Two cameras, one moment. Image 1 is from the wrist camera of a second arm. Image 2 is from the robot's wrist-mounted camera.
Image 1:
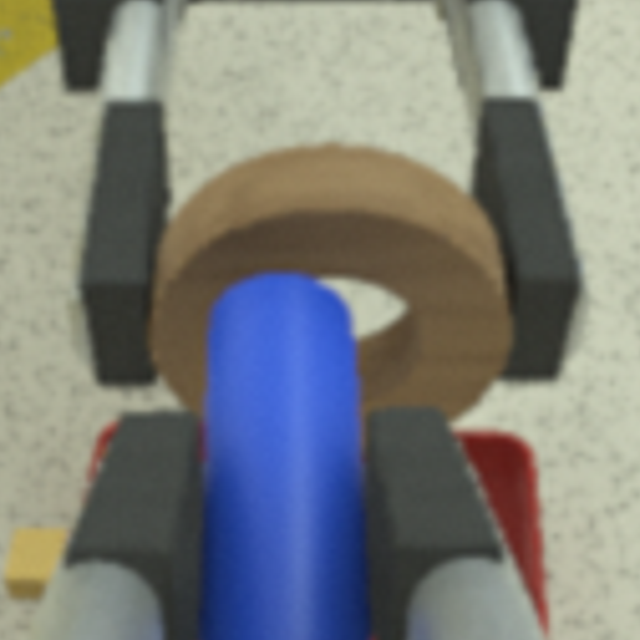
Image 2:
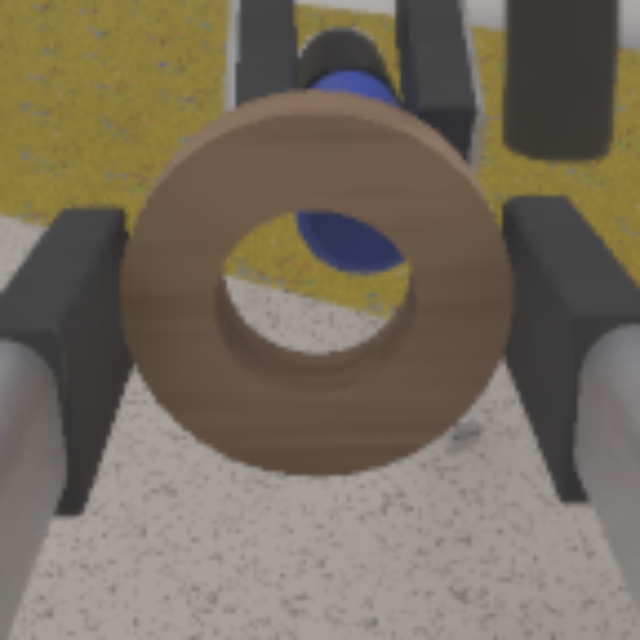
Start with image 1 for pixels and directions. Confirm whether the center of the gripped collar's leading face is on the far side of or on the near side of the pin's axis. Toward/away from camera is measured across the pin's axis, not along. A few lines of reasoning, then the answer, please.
Image 1: leading end at (330,346), pin at (281,314)
Image 2: leading end at (317,268), pin at (365,213)
Let g be the gap along the axis, d the offset away from image 1's camera, and s the offset to the right in image 1
s ≈ 6.7 mm
In image 1 it looks -4.6 mm out along the axis: 0.72 g - 0.69 d + 0.02 s = -4.6
In image 2 it looks 6.5 mm out along the axis: 0.3 g + 0.94 d - 0.17 s = 6.5
Solving: g = 0.9 mm, d = 7.8 mm
Answer: Far side

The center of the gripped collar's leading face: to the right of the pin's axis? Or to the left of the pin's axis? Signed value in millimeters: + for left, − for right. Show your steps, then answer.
Leading end at (330,346), pin at (281,314)
Gap along the axis ≈ 1.0 mm
Pushed straight on, it lands at (330,351)
Its miss has a component of 47.9 px right
Scale that way ≈ 7.15 px/mm
Offset = 47.9 / 7.15 = 6.7 mm
Answer: -6.7

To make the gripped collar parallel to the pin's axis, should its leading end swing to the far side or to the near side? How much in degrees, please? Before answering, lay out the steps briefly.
Leading end at (330,346)
10 mm back along its center line: (329,298)
If it were straight, that would be at (328,297)
The difference has a component of 1.1 px to the far side
At about 4.73 px/mm, that's 1.1 / 4.73 = 0.2 mm
Its rear end leans asin(0.2 / 10) = 1° that way, so its leading end points to the near side
Answer: Far side, 1 degree
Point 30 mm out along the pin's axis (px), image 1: (279,175)
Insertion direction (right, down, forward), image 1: [0.00, 0.81, -0.58]
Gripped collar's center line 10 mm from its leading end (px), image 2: (316,295)
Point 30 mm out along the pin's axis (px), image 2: (378,289)
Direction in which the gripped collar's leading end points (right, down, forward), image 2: [0.01, -0.38, 0.93]
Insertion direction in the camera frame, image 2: [-0.02, -0.36, 0.93]
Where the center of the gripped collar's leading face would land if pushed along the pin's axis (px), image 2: (317,266)

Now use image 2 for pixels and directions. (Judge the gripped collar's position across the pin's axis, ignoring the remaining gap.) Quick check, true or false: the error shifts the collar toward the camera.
False

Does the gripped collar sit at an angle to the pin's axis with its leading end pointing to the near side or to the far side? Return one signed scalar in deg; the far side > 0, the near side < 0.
-1
